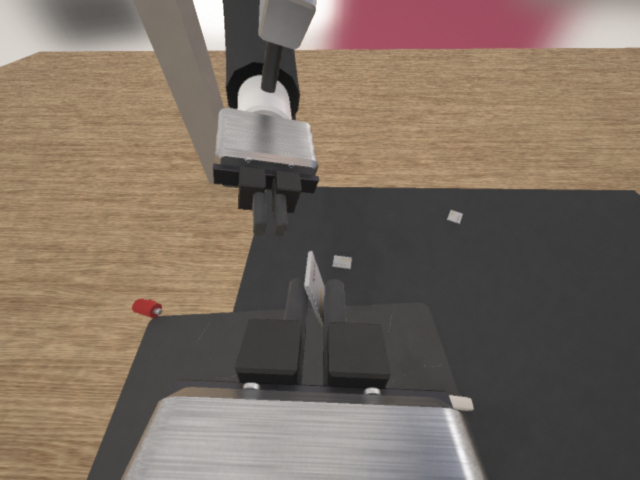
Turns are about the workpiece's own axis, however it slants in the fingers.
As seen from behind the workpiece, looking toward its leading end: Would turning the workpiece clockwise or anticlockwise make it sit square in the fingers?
Clockwise

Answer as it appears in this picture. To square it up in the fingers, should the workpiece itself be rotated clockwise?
Yes

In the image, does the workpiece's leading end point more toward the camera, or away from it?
Away
